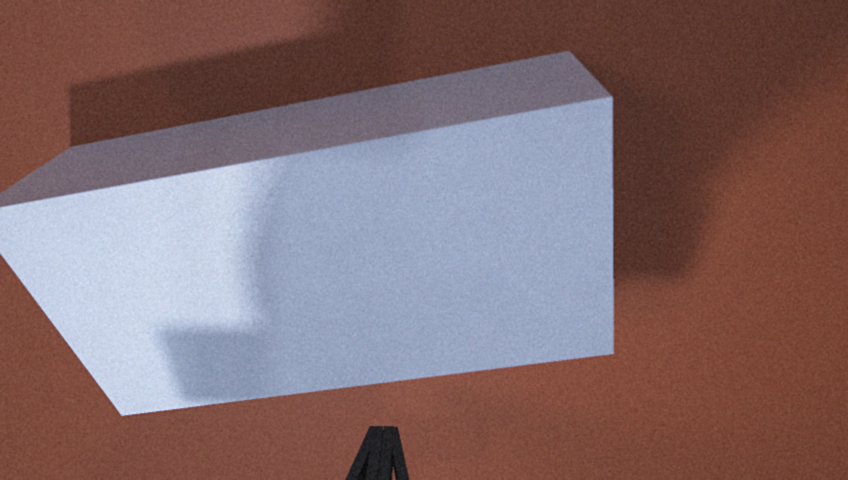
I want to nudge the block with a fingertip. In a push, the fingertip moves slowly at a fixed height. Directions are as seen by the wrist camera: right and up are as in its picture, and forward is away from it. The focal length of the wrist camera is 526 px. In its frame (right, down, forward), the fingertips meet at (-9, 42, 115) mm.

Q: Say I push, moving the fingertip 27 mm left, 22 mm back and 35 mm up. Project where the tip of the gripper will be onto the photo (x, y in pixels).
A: (222, 280)

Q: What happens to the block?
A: It slides, and turns clockwise by about 30° (seen from above).
